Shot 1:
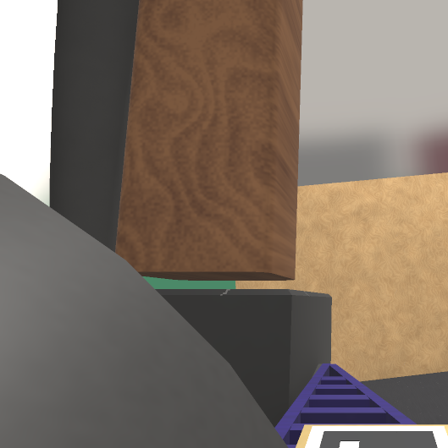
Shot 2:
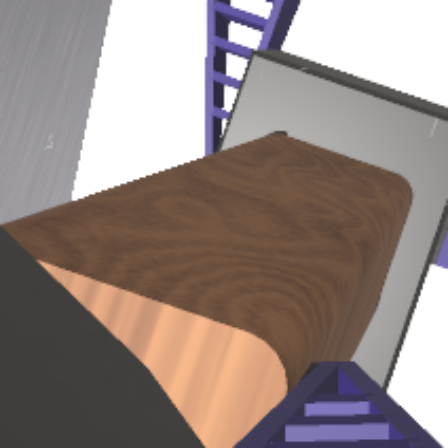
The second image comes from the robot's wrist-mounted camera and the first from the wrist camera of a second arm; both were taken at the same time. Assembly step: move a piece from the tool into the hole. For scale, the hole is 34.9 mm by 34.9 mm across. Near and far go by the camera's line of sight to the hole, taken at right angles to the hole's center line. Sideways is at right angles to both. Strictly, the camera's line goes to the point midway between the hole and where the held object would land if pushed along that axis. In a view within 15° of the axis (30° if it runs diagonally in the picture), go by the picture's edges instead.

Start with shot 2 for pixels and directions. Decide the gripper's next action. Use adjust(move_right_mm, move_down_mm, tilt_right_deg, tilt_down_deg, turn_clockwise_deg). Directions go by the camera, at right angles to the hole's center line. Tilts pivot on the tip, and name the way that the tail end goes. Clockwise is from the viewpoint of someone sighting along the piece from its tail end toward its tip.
adjust(-0.2, -0.1, 0, 0, 0)
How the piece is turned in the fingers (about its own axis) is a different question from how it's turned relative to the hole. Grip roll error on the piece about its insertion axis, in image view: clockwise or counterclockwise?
clockwise
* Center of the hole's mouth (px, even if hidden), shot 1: [216, 292]
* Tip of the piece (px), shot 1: [216, 276]
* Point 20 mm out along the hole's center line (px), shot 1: [221, 214]
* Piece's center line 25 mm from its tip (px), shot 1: [222, 181]
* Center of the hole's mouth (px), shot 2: [316, 229]
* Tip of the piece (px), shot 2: [313, 233]
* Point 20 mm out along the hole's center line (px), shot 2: [295, 247]
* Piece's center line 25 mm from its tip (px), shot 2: [286, 258]
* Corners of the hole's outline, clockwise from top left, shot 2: [264, 124], [421, 177], [367, 335], [209, 281]
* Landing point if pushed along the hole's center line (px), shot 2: [316, 230]
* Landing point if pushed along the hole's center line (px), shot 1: [216, 292]
